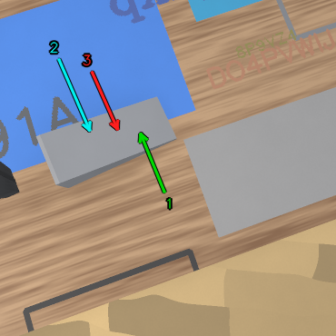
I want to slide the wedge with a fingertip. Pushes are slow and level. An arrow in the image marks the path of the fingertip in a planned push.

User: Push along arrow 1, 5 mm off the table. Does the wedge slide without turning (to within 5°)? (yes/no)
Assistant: no
